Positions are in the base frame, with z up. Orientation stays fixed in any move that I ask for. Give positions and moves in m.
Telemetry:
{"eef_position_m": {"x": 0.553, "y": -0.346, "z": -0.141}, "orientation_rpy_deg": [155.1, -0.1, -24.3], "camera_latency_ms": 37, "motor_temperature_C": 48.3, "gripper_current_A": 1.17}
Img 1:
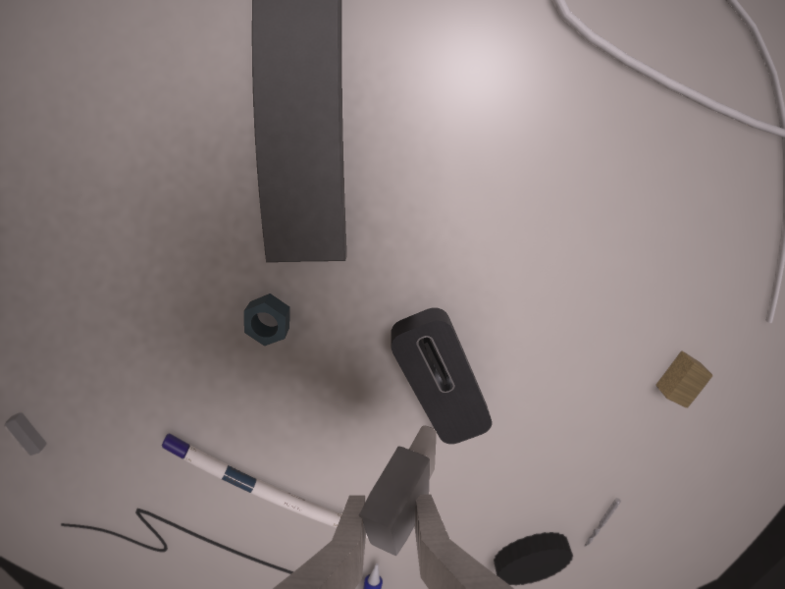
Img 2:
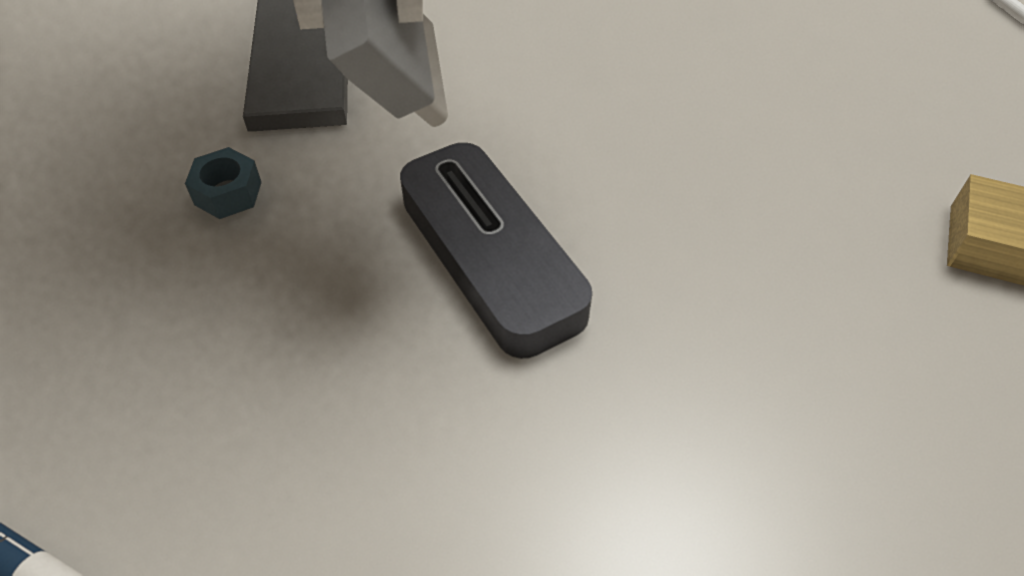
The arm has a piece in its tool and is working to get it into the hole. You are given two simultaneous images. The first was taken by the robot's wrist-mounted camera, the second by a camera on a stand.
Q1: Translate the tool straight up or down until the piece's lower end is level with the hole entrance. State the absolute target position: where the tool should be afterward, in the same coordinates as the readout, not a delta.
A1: {"x": 0.553, "y": -0.346, "z": -0.182}

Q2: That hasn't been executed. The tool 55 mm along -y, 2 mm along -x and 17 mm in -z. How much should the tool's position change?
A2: {"x": -0.002, "y": -0.055, "z": -0.017}
